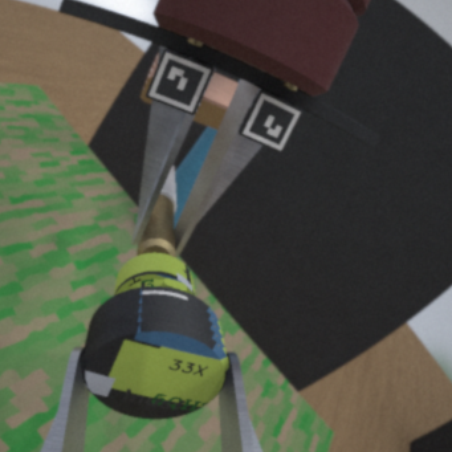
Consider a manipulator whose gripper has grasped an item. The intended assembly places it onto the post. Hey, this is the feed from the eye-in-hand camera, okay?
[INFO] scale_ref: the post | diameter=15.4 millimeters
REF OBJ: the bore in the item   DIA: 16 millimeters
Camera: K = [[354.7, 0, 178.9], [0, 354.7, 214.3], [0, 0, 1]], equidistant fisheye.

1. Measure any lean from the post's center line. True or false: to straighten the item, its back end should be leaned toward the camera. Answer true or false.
false
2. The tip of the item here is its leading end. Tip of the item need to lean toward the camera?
Yes
